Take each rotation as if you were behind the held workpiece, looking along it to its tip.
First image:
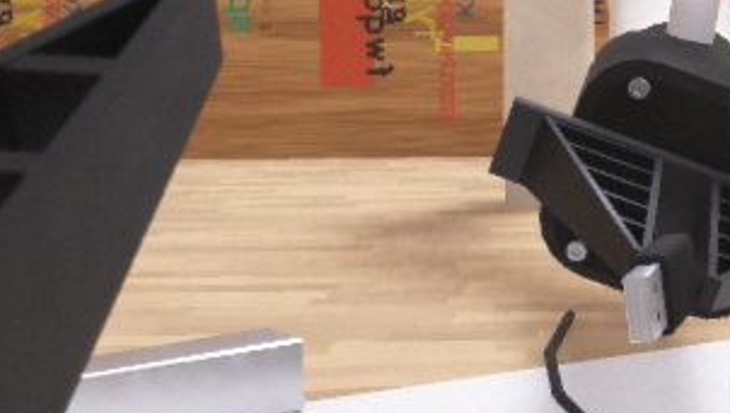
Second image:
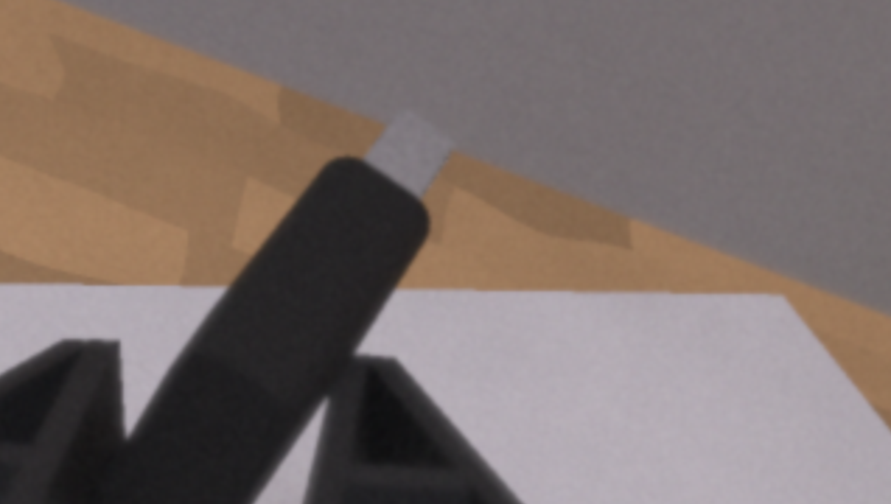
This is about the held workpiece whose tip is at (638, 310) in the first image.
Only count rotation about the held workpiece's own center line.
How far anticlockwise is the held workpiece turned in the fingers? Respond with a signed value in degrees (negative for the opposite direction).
-29
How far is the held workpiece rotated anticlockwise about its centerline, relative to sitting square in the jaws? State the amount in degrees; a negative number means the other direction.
-29
